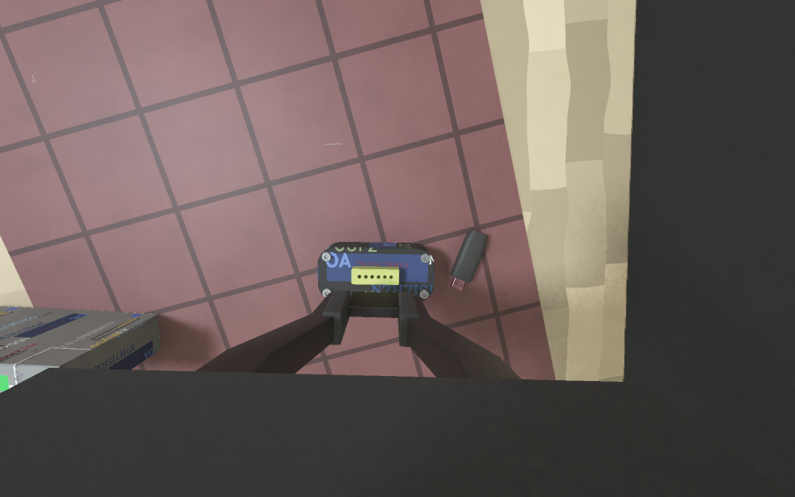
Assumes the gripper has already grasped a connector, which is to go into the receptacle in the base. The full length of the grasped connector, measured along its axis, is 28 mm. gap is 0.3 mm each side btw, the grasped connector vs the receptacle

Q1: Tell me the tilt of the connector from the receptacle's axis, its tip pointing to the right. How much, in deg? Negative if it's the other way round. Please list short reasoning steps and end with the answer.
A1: Tip at (375, 292)
20 mm back along its center line: (373, 305)
If it were straight, that would be at (373, 305)
The difference has a component of 0.0 px to the left
At about 2.24 px/mm, that's 0.0 / 2.24 = 0.0 mm
Its rear end leans asin(0.0 / 20) = 0° that way
=> 0

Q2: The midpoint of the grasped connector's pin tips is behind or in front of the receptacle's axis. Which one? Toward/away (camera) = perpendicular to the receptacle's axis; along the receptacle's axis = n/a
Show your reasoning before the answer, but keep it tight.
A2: Tip at (375, 292), receptacle at (375, 277)
Gap along the axis ≈ 16.8 mm
Pushed straight in, it lands at (377, 283)
Its miss has a component of 6.2 px away from the viewer
Scale that way ≈ 1.76 px/mm
Offset = 6.2 / 1.76 = 3.5 mm
=> Behind

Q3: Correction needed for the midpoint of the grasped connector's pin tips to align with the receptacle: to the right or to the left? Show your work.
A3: Tip at (375, 292), receptacle at (375, 277)
Gap along the axis ≈ 16.8 mm
Pushed straight in, it lands at (377, 283)
Its miss has a component of 2.8 px to the right
Scale that way ≈ 1.81 px/mm
Offset = 2.8 / 1.81 = 1.5 mm
=> Left

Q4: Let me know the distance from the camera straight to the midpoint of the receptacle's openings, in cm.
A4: 18.9 cm

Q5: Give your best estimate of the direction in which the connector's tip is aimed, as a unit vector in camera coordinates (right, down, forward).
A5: [-0.02, -0.17, 0.99]

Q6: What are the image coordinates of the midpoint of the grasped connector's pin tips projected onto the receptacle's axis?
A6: (373, 285)
